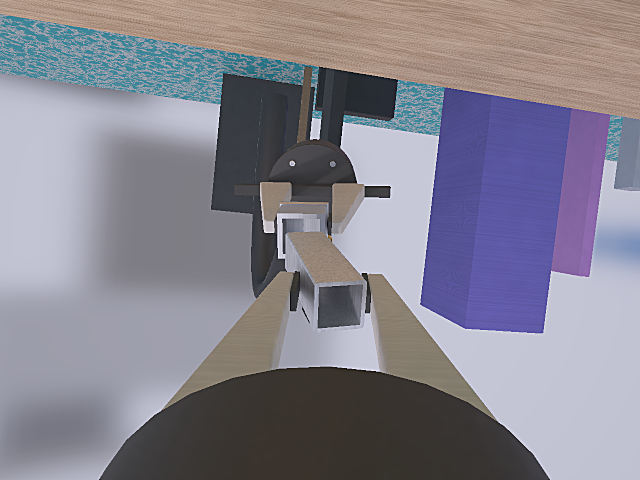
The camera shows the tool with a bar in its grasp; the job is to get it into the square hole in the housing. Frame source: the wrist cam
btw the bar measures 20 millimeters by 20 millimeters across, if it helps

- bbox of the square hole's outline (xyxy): [282, 218, 320, 254]
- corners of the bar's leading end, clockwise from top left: (285, 232), (324, 231), (322, 267), (285, 269)
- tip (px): (304, 250)

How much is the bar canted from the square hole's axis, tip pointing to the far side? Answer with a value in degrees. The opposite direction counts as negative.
+4.0
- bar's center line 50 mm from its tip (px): (329, 289)

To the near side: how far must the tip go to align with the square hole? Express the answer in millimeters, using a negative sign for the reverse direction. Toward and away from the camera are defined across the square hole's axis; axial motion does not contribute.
-0.9
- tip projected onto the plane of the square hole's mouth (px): (307, 236)
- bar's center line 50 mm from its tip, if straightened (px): (296, 292)
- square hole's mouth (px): (301, 236)
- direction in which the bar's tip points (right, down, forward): [-0.24, -0.30, 0.93]

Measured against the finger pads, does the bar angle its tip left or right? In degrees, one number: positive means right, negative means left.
-15.6

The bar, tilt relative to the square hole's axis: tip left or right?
left
